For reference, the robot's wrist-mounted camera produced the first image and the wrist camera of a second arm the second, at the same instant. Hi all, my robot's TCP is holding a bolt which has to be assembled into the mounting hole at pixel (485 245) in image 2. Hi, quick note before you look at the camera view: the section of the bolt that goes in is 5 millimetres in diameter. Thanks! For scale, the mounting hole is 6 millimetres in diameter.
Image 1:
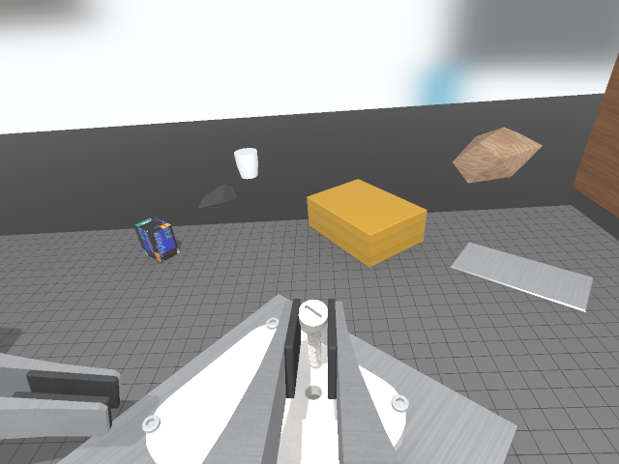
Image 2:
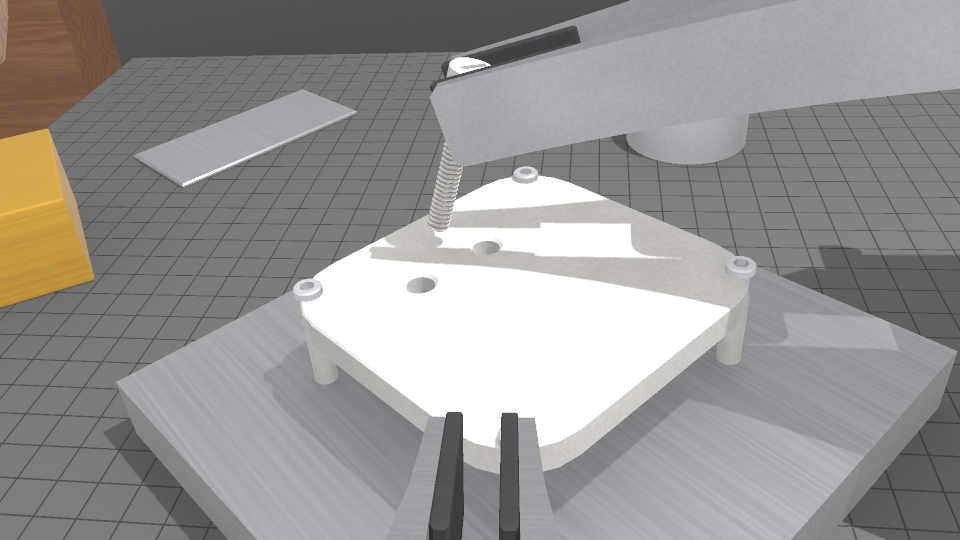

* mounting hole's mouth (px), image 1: (313, 391)
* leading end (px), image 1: (315, 360)
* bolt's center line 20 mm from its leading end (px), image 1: (314, 336)
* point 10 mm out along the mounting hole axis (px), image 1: (311, 373)
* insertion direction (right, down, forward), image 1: [0.07, 0.85, 0.53]
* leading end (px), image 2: (437, 226)
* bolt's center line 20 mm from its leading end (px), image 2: (456, 144)
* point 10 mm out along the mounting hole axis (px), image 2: (483, 205)
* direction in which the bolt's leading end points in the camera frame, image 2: [-0.21, 0.81, 0.55]
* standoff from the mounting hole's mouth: 4.2 mm
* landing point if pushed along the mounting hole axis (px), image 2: (439, 242)
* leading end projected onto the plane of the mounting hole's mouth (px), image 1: (316, 367)
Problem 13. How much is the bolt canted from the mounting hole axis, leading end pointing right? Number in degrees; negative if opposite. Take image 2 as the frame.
-16.0
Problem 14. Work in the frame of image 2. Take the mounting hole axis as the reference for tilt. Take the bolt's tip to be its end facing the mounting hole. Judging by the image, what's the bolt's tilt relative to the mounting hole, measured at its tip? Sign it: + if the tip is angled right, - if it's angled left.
-16.0°
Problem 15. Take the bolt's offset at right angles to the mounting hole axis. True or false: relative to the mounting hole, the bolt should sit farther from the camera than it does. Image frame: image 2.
False
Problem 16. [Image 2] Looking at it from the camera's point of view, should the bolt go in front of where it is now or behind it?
front
